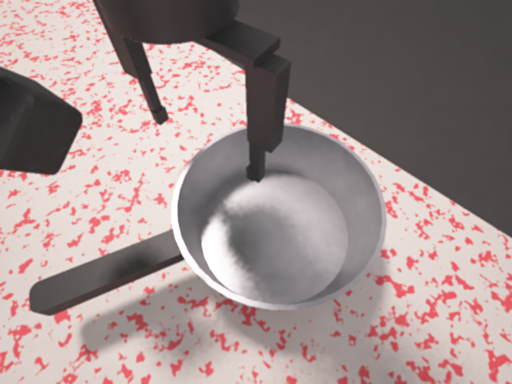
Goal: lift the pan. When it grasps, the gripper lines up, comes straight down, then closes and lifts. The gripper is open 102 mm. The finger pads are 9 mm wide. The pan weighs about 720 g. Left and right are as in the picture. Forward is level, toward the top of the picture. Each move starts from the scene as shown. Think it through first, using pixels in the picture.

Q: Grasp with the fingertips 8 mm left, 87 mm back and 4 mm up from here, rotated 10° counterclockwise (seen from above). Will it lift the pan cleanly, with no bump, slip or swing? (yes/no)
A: Open fingertips: (126, 206) and (244, 262)
Their height above the table: 65 mm
Way in: clear.
Between the pads: nothing. They close 3 mm short of it.
Answer: no

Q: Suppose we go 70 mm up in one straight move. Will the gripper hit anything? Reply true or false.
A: Path of the gripper's tip: (205, 146) to (190, 78)
Height above the table: 61 mm to 131 mm
Nothing is in the way.
Answer: false

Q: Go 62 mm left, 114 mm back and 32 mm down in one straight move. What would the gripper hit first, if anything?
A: Path of the gripper's tip: (205, 146) to (118, 283)
Height above the table: 61 mm to 29 mm
After 76 mm, a finger hits the pan at (199, 261).
Answer: The pan
